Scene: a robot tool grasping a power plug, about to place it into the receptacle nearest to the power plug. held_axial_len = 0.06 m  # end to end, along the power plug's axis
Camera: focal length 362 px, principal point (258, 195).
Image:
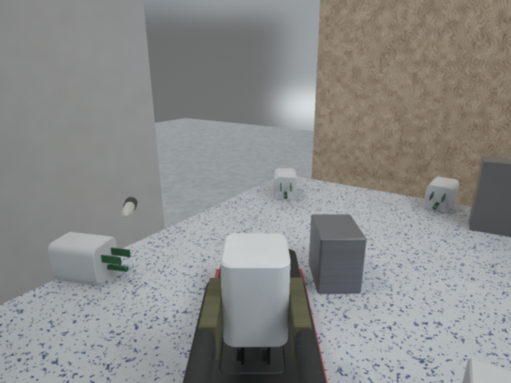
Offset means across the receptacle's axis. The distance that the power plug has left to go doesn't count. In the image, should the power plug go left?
Yes

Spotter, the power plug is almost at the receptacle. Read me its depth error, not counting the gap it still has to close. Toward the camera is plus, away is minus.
+4 mm

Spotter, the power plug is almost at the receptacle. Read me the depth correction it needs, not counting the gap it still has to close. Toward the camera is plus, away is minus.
-4 mm
